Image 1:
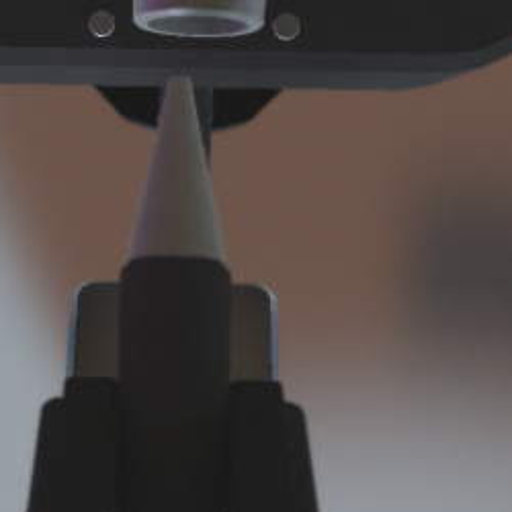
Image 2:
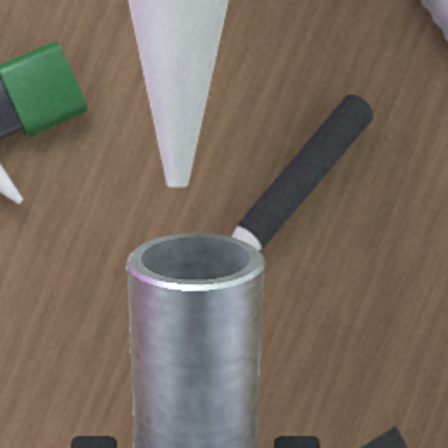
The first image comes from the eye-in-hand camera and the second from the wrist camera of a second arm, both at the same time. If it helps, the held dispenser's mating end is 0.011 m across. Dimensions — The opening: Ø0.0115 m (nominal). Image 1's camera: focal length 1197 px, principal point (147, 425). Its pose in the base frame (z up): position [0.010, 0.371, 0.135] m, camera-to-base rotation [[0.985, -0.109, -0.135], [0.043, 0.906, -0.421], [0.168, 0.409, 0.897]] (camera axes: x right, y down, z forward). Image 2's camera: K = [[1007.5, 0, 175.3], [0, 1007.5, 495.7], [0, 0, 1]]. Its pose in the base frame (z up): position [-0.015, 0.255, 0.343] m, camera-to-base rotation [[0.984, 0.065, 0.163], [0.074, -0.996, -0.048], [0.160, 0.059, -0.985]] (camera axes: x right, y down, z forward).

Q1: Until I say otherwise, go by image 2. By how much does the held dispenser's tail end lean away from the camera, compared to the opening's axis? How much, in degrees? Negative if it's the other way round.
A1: 11

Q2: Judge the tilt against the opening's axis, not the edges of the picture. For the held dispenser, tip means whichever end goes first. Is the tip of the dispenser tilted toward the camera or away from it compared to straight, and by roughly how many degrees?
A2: Toward the camera, 11°

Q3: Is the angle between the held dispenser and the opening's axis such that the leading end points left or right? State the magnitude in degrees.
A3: 1 degree left

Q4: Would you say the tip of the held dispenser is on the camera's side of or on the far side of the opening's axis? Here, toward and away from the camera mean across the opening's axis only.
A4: far side

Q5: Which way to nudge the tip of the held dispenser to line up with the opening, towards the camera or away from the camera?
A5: towards

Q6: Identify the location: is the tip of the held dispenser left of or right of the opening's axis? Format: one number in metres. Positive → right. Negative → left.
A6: -0.0019
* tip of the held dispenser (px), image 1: (179, 78)
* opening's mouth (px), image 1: (198, 25)
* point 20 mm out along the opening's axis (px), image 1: (191, 208)
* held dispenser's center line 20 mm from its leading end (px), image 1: (175, 261)
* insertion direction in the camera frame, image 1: [0.03, -0.99, -0.15]
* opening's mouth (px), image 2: (195, 257)
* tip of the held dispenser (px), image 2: (177, 185)
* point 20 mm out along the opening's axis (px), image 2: (195, 54)
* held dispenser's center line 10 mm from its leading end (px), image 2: (177, 82)
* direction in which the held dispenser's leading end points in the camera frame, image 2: [0.00, 0.90, 0.43]
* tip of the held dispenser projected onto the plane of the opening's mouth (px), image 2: (178, 243)
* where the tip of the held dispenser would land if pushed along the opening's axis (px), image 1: (181, 18)
